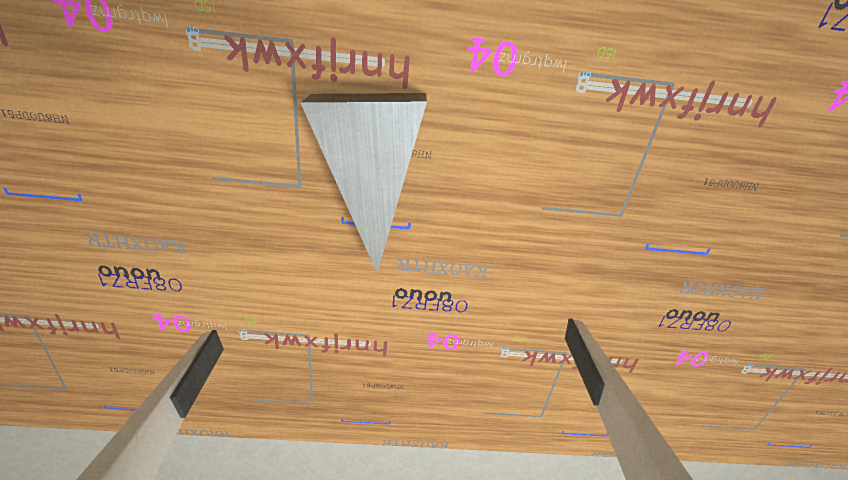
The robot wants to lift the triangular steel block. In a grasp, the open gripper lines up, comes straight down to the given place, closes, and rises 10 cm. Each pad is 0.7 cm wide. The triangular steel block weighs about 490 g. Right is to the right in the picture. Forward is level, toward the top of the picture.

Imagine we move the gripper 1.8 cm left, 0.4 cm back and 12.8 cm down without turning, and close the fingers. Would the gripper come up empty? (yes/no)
no
